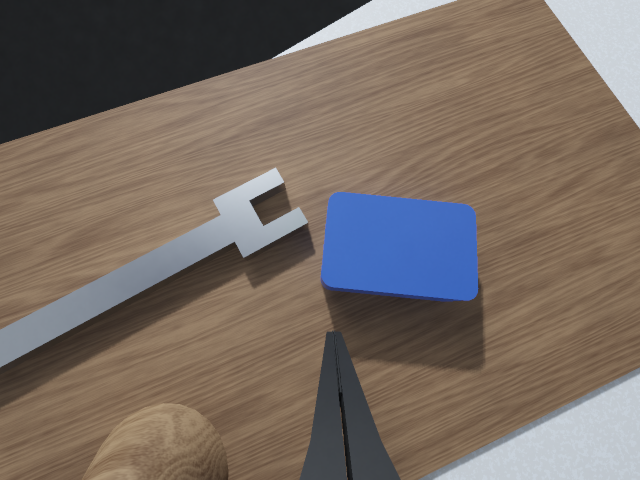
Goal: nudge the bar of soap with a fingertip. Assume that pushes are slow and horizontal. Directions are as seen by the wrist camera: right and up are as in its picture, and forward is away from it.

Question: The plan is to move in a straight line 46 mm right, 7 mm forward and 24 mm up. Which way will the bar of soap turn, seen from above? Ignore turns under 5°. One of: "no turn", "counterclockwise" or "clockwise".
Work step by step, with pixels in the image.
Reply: The push goes from (333, 336) to (416, 288).
In the image, it goes mostly right.
The center of mass is at (394, 248).
The push's line passes below the center of mass.
Pushing right, below the center of mass, turns it counterclockwise.
Answer: counterclockwise

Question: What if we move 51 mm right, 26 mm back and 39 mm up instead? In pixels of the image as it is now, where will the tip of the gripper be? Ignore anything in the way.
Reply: (452, 266)

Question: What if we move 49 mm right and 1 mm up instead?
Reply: (425, 333)

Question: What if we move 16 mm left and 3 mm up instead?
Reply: (302, 330)

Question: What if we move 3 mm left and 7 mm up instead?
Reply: (327, 322)
